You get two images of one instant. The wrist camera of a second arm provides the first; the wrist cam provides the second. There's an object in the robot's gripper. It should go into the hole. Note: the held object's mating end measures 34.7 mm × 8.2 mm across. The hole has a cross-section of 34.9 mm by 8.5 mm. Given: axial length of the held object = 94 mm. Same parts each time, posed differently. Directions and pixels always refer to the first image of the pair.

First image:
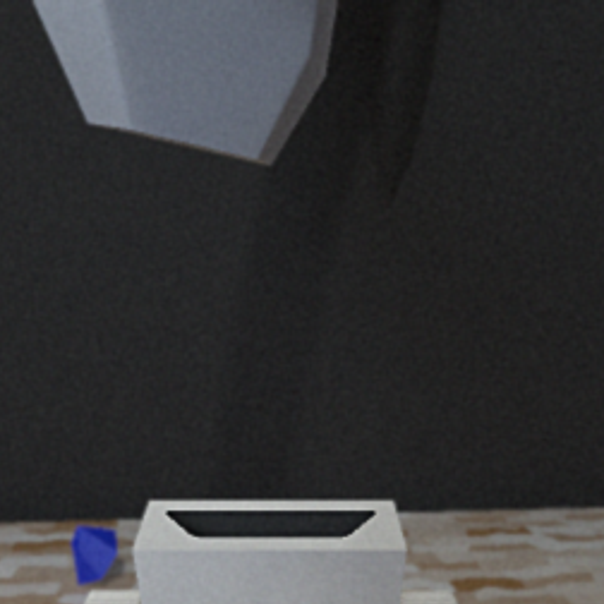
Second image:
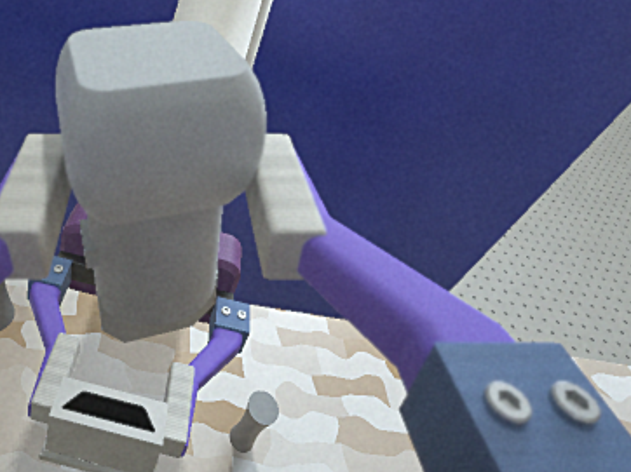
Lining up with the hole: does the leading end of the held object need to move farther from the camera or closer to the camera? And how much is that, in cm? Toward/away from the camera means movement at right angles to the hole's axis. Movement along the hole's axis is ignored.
Closer, 0.17 cm

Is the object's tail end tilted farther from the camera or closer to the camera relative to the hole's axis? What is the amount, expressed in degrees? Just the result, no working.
Farther, 5°

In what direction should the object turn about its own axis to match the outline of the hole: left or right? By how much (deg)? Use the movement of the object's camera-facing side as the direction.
Left, 24°

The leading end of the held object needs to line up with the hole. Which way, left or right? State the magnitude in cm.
Right, 0.86 cm

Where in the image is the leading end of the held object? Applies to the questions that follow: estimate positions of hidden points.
(190, 145)

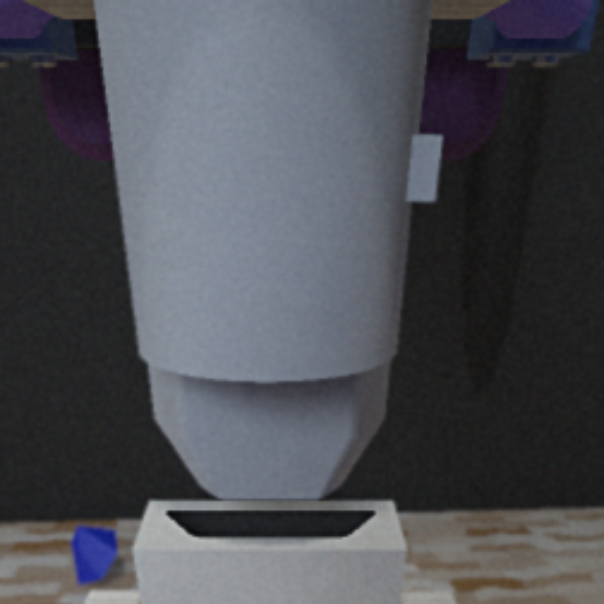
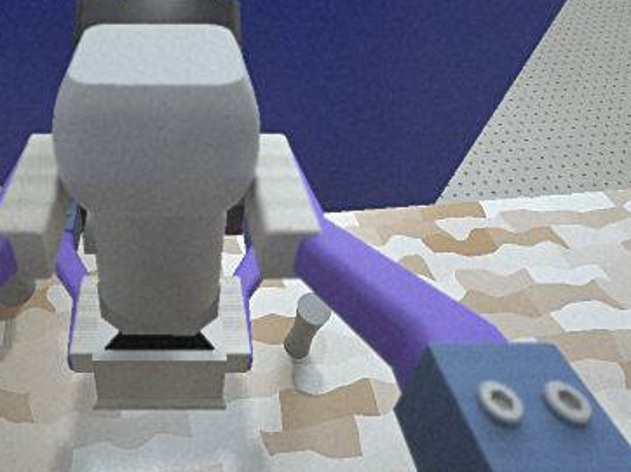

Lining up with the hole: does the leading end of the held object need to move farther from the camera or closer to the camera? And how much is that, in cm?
0.00 cm

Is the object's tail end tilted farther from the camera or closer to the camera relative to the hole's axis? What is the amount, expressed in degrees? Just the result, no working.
0°

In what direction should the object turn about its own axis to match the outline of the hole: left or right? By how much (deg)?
0°

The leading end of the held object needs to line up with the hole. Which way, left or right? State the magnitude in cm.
0.00 cm

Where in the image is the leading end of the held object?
(270, 491)

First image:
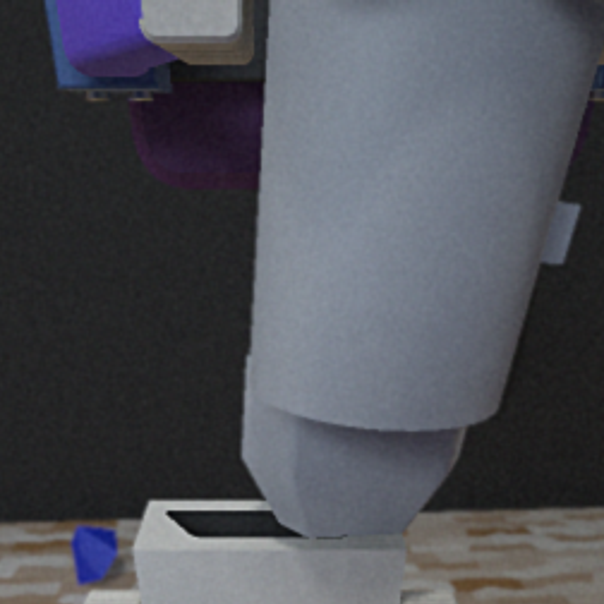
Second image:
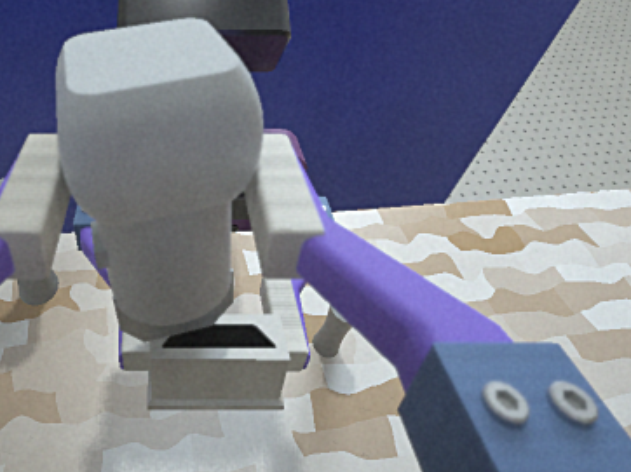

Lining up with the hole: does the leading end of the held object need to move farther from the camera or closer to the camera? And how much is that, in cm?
Farther, 0.20 cm

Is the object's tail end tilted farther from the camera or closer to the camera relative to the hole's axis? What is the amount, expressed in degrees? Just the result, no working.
0°

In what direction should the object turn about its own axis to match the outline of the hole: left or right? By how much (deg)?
Left, 12°

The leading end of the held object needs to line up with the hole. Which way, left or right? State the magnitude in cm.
Left, 1.29 cm

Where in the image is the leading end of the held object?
(351, 526)

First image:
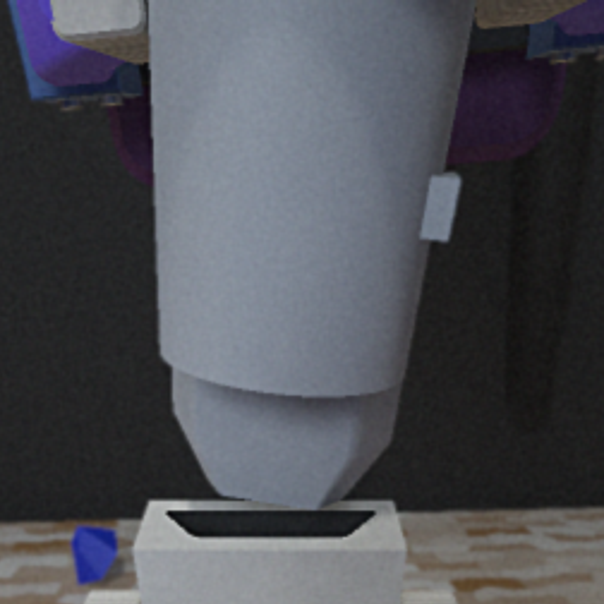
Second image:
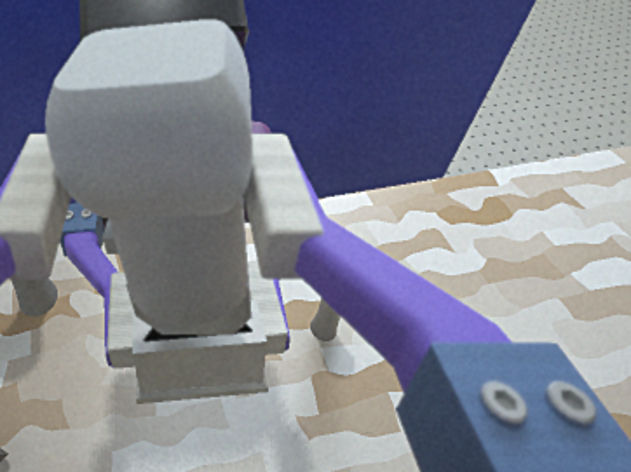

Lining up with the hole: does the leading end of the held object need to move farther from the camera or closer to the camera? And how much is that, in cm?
Closer, 0.30 cm

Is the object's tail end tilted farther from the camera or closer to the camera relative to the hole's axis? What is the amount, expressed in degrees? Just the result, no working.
Closer, 1°

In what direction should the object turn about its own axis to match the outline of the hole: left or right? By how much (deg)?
Right, 10°

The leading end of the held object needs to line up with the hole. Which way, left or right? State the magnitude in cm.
Left, 0.02 cm

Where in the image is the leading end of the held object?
(271, 495)

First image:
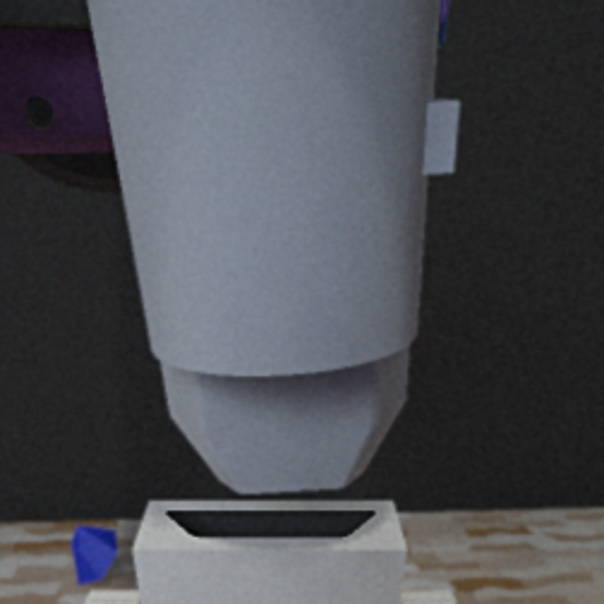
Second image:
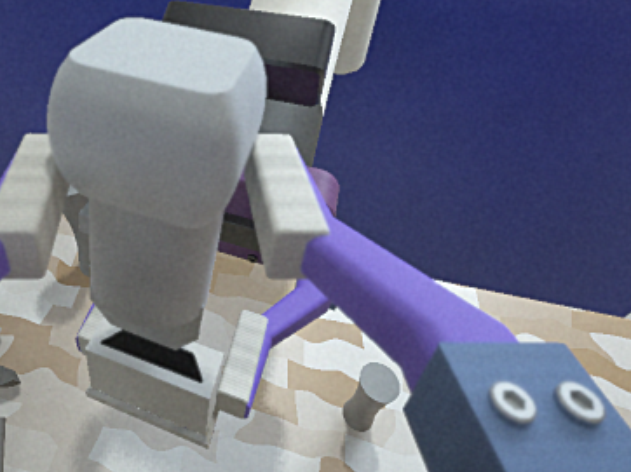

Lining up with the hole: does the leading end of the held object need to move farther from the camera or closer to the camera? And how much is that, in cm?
Farther, 0.11 cm

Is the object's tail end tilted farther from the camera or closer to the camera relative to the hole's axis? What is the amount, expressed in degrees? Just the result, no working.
Closer, 2°

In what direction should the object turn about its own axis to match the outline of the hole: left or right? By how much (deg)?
Left, 1°

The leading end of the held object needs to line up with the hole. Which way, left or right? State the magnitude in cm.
Left, 0.34 cm

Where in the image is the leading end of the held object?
(292, 482)

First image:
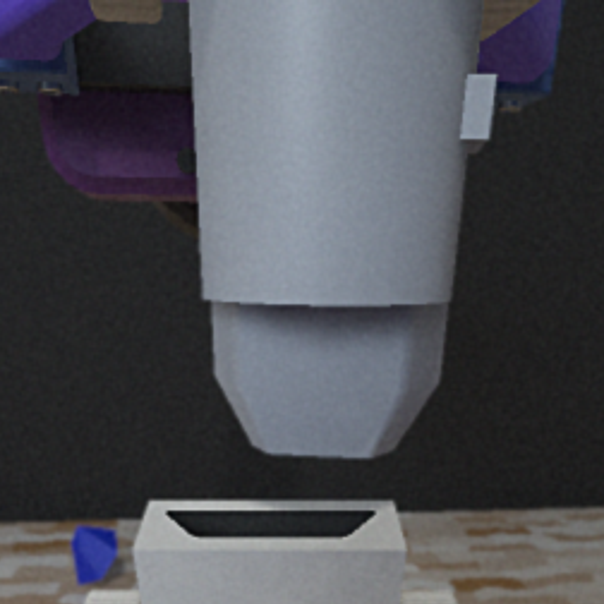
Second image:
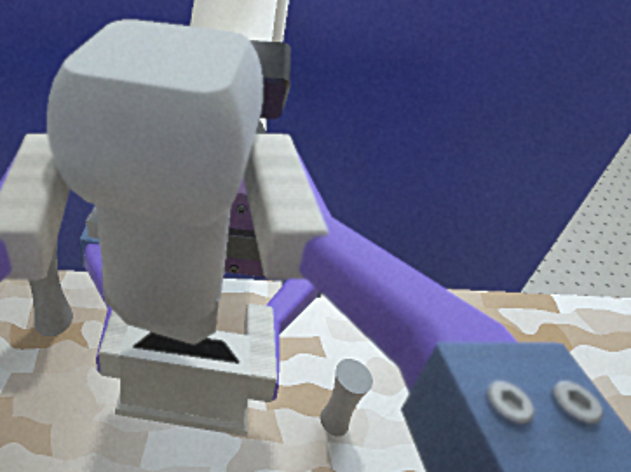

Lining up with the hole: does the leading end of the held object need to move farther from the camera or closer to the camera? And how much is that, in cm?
Closer, 0.41 cm

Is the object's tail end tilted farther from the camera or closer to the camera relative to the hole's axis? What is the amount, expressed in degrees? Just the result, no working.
Farther, 9°

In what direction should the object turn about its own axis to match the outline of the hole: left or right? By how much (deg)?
Right, 9°

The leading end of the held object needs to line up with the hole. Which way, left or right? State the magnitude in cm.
Left, 0.77 cm

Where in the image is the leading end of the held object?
(320, 451)
